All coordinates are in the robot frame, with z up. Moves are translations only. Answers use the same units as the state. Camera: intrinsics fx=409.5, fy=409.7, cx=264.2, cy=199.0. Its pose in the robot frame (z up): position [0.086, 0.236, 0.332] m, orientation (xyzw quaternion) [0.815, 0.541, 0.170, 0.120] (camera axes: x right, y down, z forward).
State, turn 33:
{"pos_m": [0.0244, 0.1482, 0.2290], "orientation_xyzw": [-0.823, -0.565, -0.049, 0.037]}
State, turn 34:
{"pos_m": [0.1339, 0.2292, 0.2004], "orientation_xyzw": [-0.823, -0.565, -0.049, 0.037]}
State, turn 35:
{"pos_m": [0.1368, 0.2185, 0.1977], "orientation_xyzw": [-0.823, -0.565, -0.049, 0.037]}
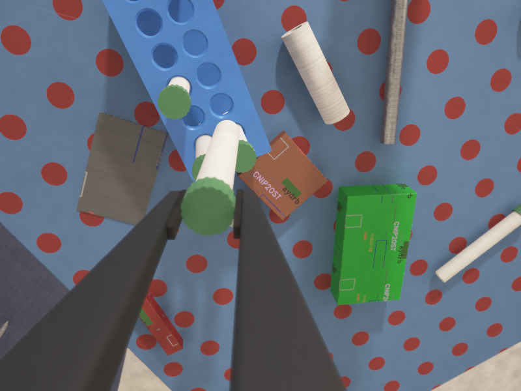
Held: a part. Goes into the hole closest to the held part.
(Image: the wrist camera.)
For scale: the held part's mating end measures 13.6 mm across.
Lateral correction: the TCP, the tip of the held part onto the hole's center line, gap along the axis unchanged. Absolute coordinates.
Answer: [0.1322, 0.2200, 0.1977]
